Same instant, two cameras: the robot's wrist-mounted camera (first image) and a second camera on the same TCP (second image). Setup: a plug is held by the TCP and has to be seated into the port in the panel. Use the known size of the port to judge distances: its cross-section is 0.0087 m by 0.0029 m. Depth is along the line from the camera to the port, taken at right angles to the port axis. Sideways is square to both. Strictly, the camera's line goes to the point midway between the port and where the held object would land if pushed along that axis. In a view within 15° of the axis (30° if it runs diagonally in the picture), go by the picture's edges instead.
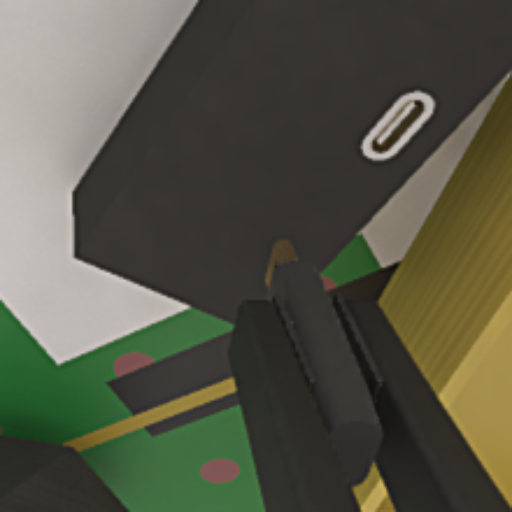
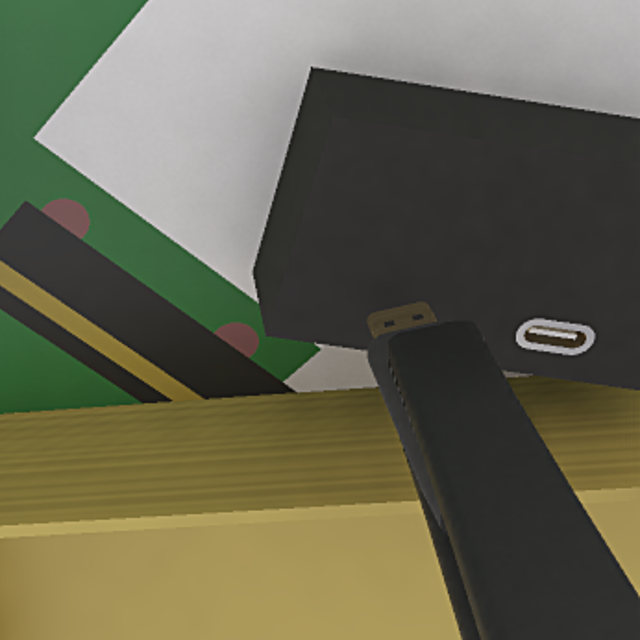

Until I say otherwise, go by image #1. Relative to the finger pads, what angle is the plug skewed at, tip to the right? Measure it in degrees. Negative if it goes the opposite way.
3

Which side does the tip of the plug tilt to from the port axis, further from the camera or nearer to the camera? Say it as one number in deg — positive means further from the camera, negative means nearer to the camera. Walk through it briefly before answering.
If it were straight, the plug would be seen about 40° from end-on
It's seen about 39° from end-on
Its tail end leans 40 - 39 = 1° nearer to the camera, so its tip points further from the camera
Answer: 1

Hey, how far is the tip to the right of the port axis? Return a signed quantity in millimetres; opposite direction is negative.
-20.3

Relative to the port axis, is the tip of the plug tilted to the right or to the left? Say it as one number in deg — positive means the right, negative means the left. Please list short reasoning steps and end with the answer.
Tip at [277, 262]
30 mm back along its center line: [333, 414]
If it were straight, that would be at [322, 421]
The difference has a component of 13.4 px to the right
At about 8.9 px/mm, that's 13.4 / 8.9 = 1.5 mm
Its tail end leans asin(1.5 / 30) = 3° that way, so its tip points to the left
Answer: -3

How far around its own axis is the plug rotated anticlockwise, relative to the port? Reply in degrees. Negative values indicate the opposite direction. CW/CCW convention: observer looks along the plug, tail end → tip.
24

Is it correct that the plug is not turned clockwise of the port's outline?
Yes

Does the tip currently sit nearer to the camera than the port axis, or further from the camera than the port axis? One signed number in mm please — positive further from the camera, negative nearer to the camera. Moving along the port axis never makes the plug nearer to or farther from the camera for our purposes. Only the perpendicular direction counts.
12.6

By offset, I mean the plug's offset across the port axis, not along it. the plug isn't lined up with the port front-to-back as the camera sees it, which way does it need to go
forward, toward the camera

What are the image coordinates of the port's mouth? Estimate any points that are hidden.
[397, 126]

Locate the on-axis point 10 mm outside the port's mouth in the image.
[419, 169]

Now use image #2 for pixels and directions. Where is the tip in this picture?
[397, 313]

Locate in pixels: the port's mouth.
[555, 336]

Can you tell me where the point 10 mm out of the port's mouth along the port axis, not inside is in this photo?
[582, 380]

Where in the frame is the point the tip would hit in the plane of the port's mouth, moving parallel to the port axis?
[391, 300]

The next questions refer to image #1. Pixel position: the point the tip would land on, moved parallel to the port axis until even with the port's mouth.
[273, 247]
